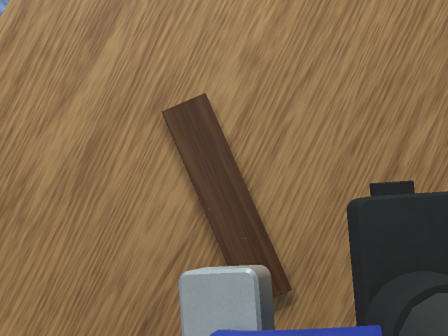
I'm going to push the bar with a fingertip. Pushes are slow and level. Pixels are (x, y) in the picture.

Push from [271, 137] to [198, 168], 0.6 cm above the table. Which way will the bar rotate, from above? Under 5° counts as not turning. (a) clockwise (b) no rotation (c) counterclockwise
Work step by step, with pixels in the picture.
In the picture, it goes mostly left.
The center of mass is at [225, 199].
The push's line passes above the center of mass.
Pushing left, above the center of mass, turns it counterclockwise.
Answer: c
